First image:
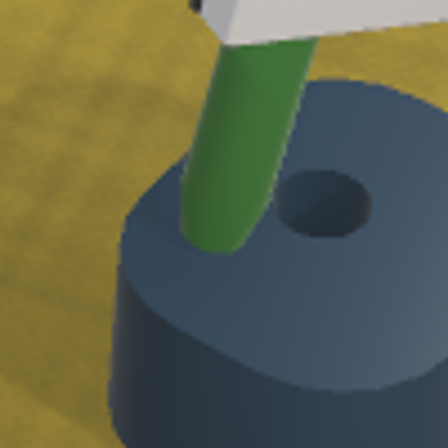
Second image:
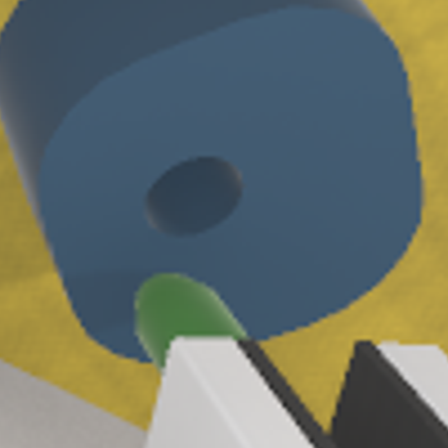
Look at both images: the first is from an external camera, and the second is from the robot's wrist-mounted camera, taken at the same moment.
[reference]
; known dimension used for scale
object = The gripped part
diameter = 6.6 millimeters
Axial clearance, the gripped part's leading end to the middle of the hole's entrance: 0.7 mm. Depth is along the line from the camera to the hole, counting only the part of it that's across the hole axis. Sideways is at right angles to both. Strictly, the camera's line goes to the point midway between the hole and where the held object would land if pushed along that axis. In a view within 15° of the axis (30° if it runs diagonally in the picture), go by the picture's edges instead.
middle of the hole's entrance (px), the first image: (322, 203)
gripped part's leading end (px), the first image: (212, 234)
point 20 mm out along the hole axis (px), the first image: (343, 1)
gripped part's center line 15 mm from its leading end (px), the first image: (261, 68)
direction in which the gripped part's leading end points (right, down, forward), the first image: [-0.19, 0.79, 0.58]
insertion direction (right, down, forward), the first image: [-0.01, 0.71, 0.70]
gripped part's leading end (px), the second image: (164, 298)
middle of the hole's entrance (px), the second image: (193, 197)
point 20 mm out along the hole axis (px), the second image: (283, 369)
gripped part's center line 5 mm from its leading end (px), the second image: (183, 326)
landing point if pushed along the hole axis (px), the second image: (161, 293)
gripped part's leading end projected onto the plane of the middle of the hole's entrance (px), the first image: (211, 241)

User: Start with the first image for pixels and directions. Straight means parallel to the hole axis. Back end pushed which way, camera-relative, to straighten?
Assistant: Toward the camera.

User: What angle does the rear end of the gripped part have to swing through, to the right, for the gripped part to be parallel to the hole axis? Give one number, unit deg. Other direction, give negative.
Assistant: -9.3

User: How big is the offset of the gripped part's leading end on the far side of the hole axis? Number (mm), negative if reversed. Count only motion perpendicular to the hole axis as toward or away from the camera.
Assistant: -5

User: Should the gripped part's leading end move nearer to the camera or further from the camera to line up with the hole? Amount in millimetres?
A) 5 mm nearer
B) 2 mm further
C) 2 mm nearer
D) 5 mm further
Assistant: D

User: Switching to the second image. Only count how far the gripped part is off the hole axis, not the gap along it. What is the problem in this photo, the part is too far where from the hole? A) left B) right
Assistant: A
